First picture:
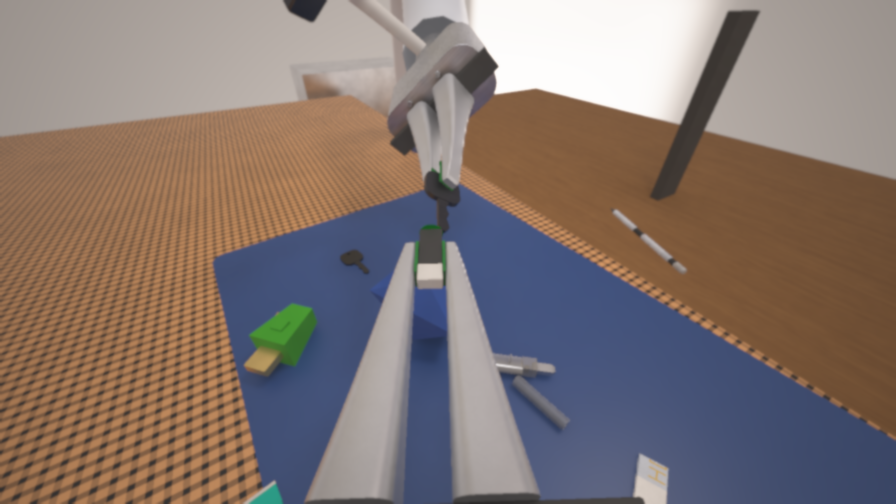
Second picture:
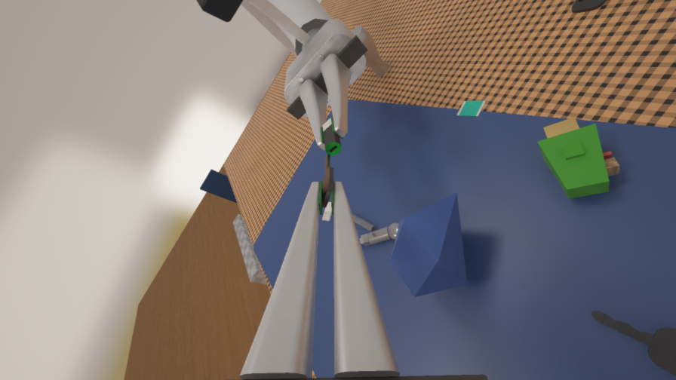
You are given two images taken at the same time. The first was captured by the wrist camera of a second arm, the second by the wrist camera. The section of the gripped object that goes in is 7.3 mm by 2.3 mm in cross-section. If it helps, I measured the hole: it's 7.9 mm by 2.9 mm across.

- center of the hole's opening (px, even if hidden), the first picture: (431, 233)
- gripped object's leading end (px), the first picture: (443, 231)
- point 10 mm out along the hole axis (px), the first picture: (431, 223)
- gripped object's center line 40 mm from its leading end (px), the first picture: (442, 187)
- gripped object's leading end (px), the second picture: (327, 155)
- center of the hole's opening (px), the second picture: (333, 148)
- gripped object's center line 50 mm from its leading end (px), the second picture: (326, 198)
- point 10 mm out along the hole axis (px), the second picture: (334, 156)
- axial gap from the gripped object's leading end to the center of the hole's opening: 2.2 mm
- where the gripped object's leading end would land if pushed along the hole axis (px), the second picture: (327, 154)
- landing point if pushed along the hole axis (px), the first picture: (443, 234)
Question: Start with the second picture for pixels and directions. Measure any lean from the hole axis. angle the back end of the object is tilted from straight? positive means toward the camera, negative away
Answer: +6°
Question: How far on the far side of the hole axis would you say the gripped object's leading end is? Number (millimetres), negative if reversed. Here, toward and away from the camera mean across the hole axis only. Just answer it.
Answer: +4.7
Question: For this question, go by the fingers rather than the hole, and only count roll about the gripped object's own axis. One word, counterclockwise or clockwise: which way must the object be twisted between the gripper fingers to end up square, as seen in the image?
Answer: counterclockwise
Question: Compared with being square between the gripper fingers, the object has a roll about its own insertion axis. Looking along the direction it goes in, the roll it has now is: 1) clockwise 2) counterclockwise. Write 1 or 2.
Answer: 1
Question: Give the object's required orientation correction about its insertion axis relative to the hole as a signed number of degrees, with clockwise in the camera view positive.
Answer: 30°
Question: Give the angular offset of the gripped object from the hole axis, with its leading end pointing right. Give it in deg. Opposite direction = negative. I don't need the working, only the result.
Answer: +4
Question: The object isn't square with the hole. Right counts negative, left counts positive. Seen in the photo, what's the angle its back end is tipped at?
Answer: 4°
